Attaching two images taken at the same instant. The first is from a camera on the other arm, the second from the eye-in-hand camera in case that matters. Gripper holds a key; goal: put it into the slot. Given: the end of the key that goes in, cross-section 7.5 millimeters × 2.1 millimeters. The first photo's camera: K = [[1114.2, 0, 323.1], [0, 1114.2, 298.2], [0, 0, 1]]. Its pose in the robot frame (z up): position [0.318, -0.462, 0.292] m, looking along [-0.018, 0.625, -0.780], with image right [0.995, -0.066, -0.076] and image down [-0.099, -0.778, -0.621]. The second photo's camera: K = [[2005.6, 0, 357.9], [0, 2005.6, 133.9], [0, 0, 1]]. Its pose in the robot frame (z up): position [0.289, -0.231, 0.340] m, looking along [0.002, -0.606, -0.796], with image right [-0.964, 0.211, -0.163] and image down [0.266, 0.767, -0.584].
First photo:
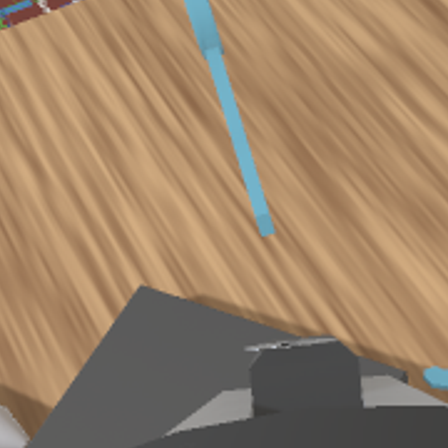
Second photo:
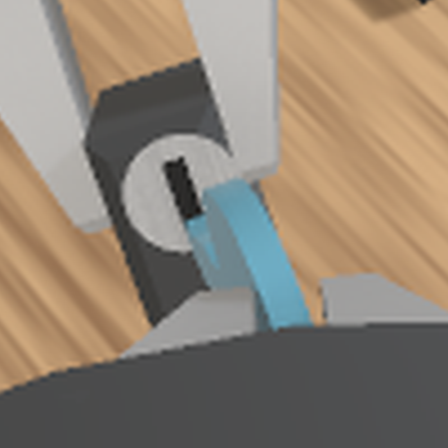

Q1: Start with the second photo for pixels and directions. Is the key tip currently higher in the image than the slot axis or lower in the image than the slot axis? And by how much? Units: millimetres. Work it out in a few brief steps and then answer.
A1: Tip at (200, 241), slot at (184, 193)
Gap along the axis ≈ 16.2 mm
Pushed straight in, it lands at (202, 202)
Its miss has a component of 8.9 px down in the image
Scale that way ≈ 8.68 px/mm
Offset = 8.9 / 8.68 = 1.0 mm
Answer: Lower, 1.0 mm
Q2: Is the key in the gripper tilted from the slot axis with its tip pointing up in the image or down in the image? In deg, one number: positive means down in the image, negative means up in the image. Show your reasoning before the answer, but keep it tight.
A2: Tip at (200, 241)
30 mm back along its center line: (252, 302)
If it were straight, that would be at (193, 332)
The difference has a component of 27.2 px up in the image
At about 10.7 px/mm, that's 27.2 / 10.7 = 2.5 mm
Its rear end leans asin(2.5 / 30) = 5° that way, so its tip points down in the image
Answer: 5
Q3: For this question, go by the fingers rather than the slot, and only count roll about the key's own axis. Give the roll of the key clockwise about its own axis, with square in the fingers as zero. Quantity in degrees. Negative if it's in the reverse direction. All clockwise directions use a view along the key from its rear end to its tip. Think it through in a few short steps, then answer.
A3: Across its tip, its midline runs from (190, 244) to (209, 238)
Square in the fingers, that would run from (190, 242) to (209, 240)
So it's rolled about 12° counterclockwise
Answer: -12
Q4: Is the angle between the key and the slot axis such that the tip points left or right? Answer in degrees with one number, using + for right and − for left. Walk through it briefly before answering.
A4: Tip at (200, 241)
30 mm back along its center line: (252, 302)
If it were straight, that would be at (193, 332)
The difference has a component of 59.2 px right
At about 11.22 px/mm, that's 59.2 / 11.22 = 5.3 mm
Its rear end leans asin(5.3 / 30) = 10° that way, so its tip points left
Answer: -10
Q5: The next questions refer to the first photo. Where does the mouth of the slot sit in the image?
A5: (290, 343)
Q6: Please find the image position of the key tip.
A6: (268, 234)
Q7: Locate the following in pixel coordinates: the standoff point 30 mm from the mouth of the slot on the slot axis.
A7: (269, 138)
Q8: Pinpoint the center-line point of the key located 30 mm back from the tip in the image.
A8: (208, 36)
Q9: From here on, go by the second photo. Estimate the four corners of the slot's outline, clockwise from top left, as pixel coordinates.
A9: (160, 163), (183, 156), (207, 223), (184, 230)
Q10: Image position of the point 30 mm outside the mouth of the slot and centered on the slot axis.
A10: (176, 270)
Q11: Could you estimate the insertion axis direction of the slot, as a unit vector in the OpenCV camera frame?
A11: [-0.06, -0.22, 0.97]
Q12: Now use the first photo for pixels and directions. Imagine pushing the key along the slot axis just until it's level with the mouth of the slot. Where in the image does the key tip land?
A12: (279, 344)
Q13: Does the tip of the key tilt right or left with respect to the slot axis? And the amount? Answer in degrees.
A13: Right, 11 degrees
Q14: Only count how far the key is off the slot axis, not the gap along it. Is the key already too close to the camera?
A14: No
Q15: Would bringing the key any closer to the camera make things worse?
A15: No
